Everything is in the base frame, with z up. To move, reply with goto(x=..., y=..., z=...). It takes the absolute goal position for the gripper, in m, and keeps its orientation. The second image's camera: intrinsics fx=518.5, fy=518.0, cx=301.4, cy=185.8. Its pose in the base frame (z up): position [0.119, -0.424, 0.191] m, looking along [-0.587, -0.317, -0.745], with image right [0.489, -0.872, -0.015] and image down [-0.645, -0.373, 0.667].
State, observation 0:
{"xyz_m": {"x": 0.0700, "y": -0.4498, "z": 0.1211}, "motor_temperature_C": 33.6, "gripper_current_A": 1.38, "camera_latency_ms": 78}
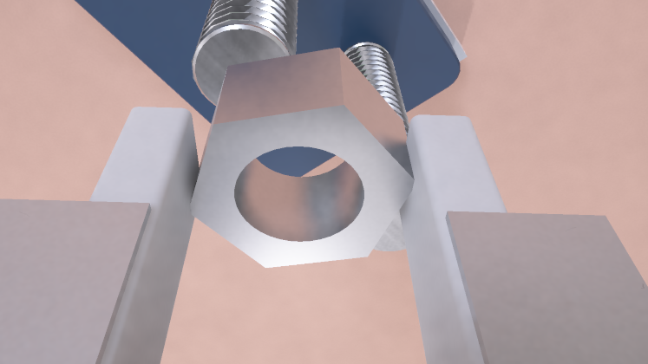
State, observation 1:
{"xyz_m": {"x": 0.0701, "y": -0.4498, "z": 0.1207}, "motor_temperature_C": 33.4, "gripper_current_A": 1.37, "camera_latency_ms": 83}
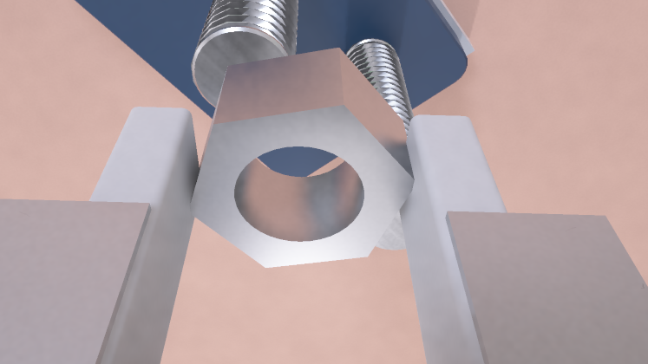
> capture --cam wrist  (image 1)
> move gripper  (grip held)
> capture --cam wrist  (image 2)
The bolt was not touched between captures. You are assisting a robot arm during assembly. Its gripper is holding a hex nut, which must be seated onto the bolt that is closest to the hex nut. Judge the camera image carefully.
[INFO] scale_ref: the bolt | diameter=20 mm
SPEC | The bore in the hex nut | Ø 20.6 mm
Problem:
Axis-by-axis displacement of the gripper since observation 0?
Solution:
{"x": 0.0001, "y": 0.0000, "z": -0.0004}
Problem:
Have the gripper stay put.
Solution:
goto(x=0.0701, y=-0.4498, z=0.1207)
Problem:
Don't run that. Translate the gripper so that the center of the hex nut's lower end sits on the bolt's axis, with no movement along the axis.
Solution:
goto(x=0.0701, y=-0.4370, z=0.1207)
